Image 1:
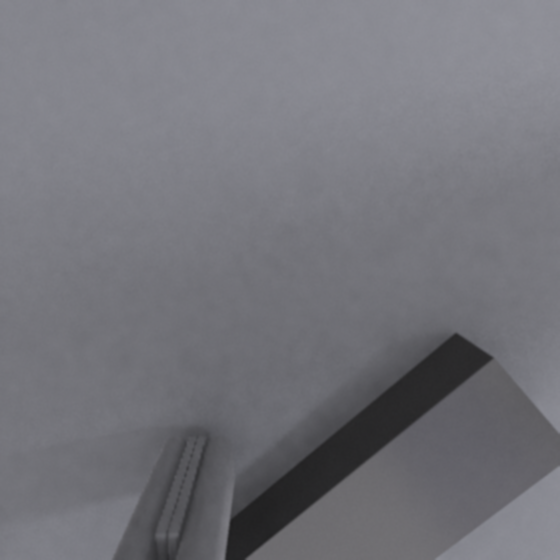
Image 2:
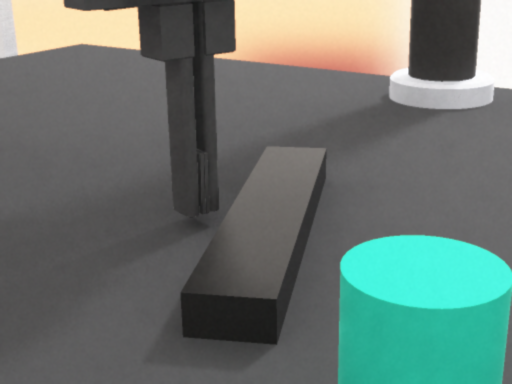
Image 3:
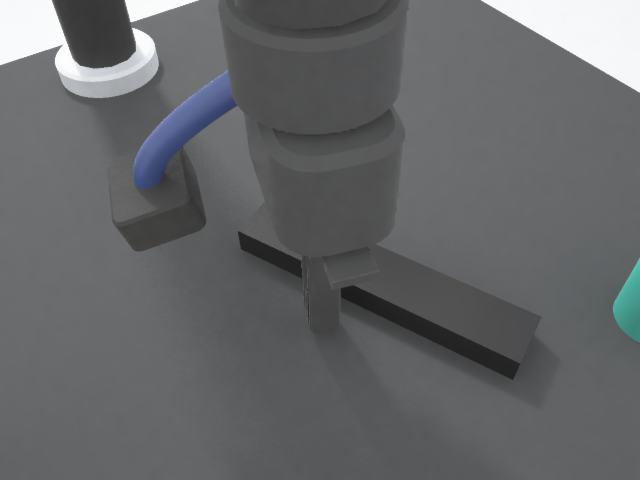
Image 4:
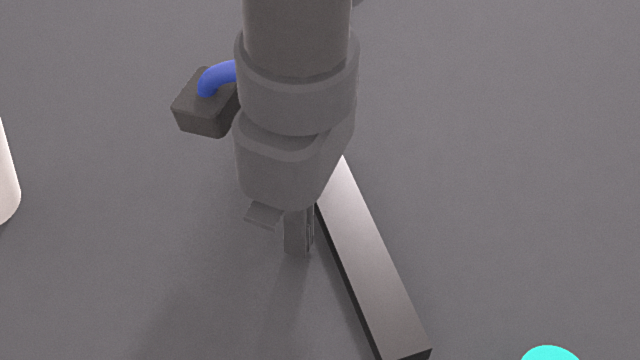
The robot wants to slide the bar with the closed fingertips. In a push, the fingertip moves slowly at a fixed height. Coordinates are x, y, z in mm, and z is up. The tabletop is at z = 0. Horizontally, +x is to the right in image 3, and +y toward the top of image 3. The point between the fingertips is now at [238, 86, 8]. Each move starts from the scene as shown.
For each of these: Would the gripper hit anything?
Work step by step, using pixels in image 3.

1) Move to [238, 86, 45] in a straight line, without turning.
Path of the gripper's tip: [322, 318] to [321, 282]
Height above the table: 8 mm to 45 mm
Nothing is in the way.
Answer: No

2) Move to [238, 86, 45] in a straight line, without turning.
Path of the gripper's tip: [322, 318] to [321, 282]
Height above the table: 8 mm to 45 mm
Nothing is in the way.
Answer: No

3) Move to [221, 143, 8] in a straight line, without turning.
Path of the gripper's tip: [322, 318] to [297, 249]
Height above the table: 8 mm to 8 mm
After 19 mm, a finger hits the bar at [322, 270].
Answer: Yes
